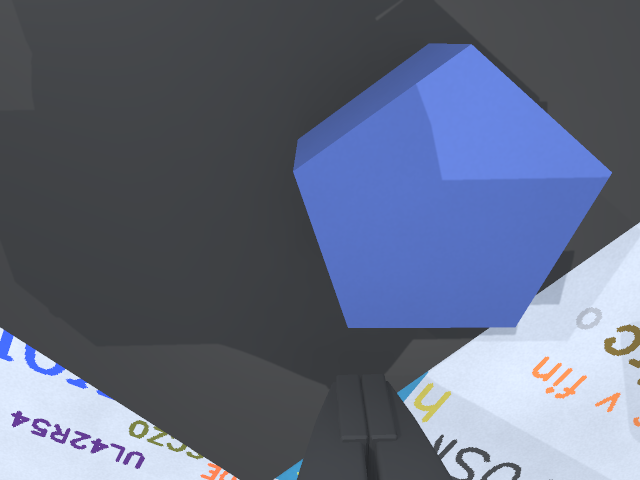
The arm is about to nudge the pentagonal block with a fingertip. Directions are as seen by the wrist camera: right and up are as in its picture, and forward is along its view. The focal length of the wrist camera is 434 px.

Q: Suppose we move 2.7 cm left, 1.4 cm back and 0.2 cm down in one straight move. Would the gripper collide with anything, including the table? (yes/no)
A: no

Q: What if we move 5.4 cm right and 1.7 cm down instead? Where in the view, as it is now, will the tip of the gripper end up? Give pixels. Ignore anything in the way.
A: [574, 473]
